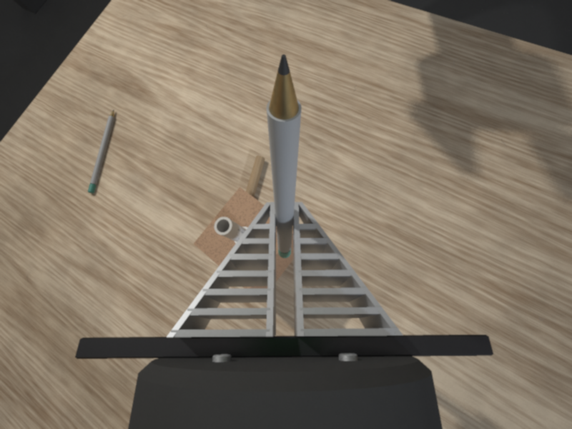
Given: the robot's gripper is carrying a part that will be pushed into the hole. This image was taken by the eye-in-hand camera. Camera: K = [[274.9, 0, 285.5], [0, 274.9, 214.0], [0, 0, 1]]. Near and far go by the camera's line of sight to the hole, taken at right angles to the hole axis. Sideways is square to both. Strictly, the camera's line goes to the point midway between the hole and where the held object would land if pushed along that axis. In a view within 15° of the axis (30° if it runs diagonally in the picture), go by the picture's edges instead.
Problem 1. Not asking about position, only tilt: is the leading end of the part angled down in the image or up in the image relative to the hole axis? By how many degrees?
down, 13 deg

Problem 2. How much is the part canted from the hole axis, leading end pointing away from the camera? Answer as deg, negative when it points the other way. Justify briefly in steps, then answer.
Leading end at (284, 252)
50 mm back along its center line: (284, 217)
If it were straight, that would be at (265, 239)
The difference has a component of 5.2 px towards the camera
At about 2.53 px/mm, that's 5.2 / 2.53 = 2.1 mm
Its tail end leans asin(2.1 / 50) = 2° that way, so its leading end points away from the camera
Final answer: +2

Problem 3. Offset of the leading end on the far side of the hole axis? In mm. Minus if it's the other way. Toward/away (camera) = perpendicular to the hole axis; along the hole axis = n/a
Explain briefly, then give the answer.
Leading end at (284, 252), hole at (223, 225)
Gap along the axis ≈ 10.0 mm
Pushed straight in, it lands at (287, 254)
Its miss has a component of 69.7 px towards the camera
Scale that way ≈ 1.58 px/mm
Offset = 69.7 / 1.58 = 44.1 mm
Final answer: -44.1
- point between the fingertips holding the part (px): (284, 206)
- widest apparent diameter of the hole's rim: 14 px
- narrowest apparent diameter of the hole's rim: 12 px
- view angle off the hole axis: 24 deg
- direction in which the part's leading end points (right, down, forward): [0.00, 0.40, 0.92]
